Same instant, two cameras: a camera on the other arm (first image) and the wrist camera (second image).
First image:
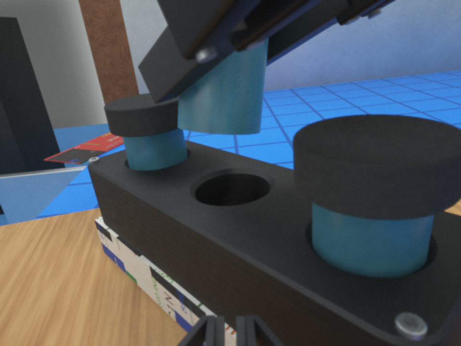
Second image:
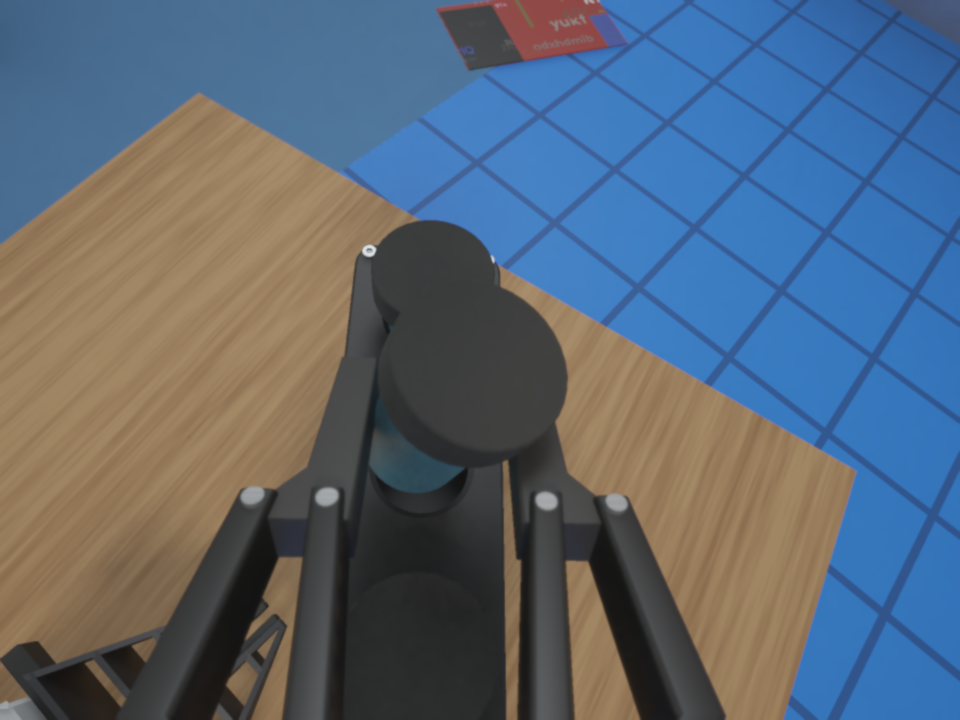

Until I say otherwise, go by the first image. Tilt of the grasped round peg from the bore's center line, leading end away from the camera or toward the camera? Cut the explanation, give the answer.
Toward

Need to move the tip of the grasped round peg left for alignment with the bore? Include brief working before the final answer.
Leading end at (219, 128), bore at (231, 184)
Gap along the axis ≈ 25.5 mm
Pushed straight in, it lands at (226, 187)
Its miss has a component of 5.9 px left
Scale that way ≈ 2.38 px/mm
Offset = 5.9 / 2.38 = 2.5 mm
Answer: No

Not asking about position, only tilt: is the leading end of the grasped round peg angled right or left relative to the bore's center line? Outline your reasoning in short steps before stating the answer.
Leading end at (219, 128)
20 mm back along its center line: (222, 74)
If it were straight, that would be at (212, 75)
The difference has a component of 9.4 px right
At about 2.73 px/mm, that's 9.4 / 2.73 = 3.4 mm
Its tail end leans asin(3.4 / 20) = 10° that way, so its leading end points left
Answer: Left

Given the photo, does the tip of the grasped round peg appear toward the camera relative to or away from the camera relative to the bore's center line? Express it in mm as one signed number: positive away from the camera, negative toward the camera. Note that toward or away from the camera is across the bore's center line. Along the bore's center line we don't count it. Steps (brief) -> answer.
The first image: leading end at (219, 128), bore at (231, 184)
The second image: leading end at (414, 441), bore at (422, 464)
Let g be the gap along the axis, d the offset away from the first image's camera, and s the offset to the right in the first image
s ≈ -2.5 mm
In the first image it looks 22.0 mm out along the axis: 0.9 g + 0.43 d = 22.0
In the second image it looks 6.8 mm out along the axis: 0.28 g + 0.79 d - 0.55 s = 6.8
Solving: g = 25.5 mm, d = -2.2 mm
Answer: -2.2
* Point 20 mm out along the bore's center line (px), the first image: (226, 139)
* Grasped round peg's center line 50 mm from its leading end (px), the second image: (469, 376)
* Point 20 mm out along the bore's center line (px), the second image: (424, 446)
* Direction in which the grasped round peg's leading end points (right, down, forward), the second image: [-0.35, 0.42, 0.84]
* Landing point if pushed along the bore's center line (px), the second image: (412, 464)

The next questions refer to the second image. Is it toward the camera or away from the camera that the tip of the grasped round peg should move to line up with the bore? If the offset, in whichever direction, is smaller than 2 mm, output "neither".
neither

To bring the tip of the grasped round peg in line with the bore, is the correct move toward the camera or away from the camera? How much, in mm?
Away, 0.3 mm
